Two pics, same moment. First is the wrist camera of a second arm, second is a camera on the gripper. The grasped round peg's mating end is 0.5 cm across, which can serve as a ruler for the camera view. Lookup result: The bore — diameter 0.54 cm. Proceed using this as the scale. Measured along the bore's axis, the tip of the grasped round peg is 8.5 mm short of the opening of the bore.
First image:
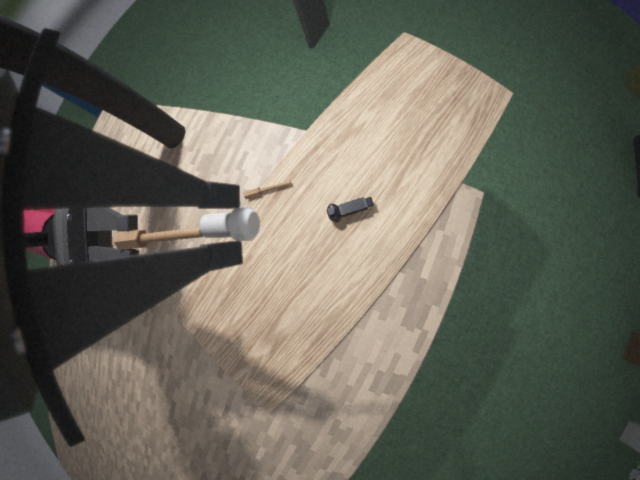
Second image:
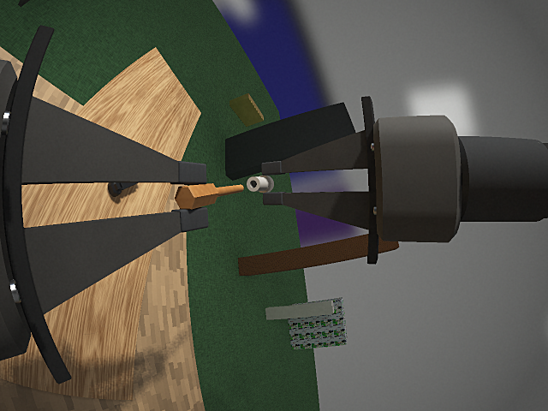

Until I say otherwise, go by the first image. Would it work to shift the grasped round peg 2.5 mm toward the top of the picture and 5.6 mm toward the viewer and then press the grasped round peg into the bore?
Not yet. Swing the grasped round peg's tail end 3 degrees toward the top of the picture and 8 degrees away from the viewer, pivoting on its tip. Then make that move, and guide it straight in.
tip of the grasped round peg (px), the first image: (202, 232)
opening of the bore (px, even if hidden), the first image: (207, 226)
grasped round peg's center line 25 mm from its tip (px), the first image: (163, 236)
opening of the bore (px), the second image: (253, 184)
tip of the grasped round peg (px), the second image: (240, 188)
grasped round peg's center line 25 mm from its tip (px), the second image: (224, 191)
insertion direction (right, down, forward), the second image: [0.37, -0.09, 0.93]
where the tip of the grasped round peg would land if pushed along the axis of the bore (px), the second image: (246, 188)
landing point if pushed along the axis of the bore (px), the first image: (215, 231)
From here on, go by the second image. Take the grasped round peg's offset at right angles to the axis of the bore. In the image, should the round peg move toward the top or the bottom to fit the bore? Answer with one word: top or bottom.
top
